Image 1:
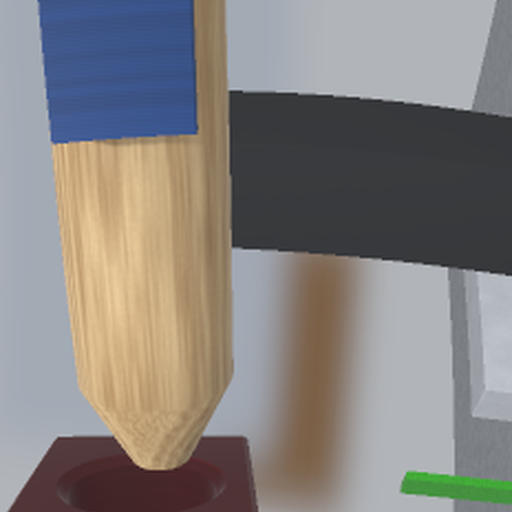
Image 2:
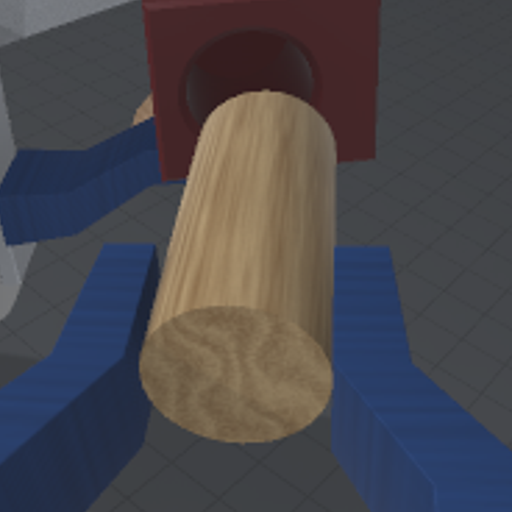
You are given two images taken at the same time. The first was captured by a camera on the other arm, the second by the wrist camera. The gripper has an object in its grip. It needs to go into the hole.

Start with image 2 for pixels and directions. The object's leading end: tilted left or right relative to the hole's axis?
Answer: right
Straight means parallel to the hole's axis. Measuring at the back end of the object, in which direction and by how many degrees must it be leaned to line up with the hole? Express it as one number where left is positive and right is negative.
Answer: -11°
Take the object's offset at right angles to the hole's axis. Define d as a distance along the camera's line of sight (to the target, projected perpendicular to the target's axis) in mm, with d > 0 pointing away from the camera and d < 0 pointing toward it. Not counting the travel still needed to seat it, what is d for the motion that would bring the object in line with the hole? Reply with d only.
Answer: -4.5
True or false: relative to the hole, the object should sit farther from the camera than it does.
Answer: False
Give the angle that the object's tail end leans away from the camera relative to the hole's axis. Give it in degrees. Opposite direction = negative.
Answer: -4
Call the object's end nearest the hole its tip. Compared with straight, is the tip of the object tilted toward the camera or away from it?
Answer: The tip is tilted 4° away from the camera.
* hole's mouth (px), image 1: [141, 480]
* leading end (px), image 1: [161, 454]
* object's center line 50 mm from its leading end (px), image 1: [143, 197]
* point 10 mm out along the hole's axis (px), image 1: [139, 431]
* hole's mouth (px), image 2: [251, 93]
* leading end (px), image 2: [272, 114]
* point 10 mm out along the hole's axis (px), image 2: [256, 114]
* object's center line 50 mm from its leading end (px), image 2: [253, 247]
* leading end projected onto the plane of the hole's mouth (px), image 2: [270, 106]
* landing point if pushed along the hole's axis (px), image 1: [162, 472]
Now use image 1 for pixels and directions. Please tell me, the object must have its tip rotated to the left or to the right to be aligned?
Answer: To the left.
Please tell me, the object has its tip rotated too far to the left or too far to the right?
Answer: Too far to the right.
